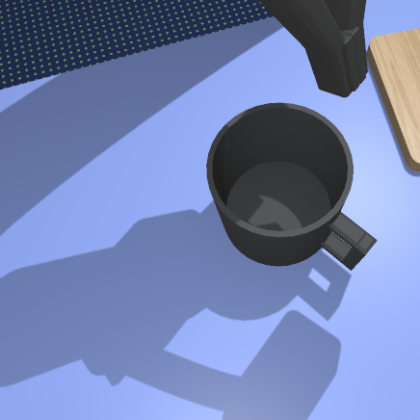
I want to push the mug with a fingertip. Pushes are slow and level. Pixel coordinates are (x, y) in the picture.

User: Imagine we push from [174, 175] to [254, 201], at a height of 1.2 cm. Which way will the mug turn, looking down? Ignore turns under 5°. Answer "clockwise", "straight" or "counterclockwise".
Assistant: straight

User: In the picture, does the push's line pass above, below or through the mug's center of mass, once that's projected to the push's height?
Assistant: Through it

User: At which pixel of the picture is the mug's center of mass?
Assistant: [285, 199]
